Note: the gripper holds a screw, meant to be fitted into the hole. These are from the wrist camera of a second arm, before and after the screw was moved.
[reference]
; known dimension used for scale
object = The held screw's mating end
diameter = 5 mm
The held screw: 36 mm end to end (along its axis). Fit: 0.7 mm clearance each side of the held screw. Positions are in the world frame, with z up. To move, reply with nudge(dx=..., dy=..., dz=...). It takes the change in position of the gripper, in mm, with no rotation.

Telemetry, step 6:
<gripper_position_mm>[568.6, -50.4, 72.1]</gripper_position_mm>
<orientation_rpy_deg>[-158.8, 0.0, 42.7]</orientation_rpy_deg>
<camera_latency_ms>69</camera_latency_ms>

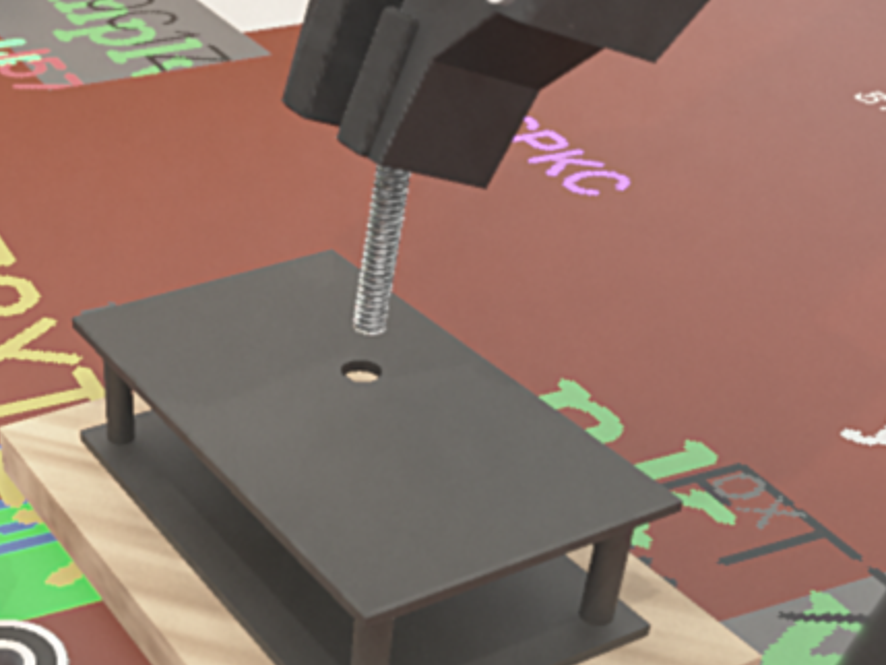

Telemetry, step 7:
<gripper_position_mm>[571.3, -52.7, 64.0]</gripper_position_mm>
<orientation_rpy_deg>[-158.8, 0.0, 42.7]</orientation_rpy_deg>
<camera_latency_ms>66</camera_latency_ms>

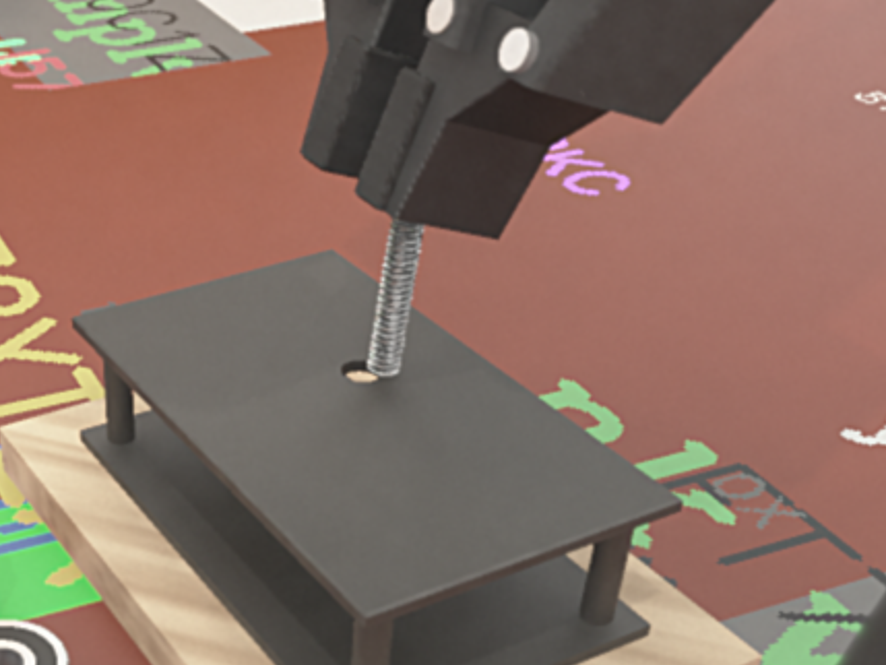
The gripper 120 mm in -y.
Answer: nudge(dx=0.0, dy=-120.0, dz=0.0)
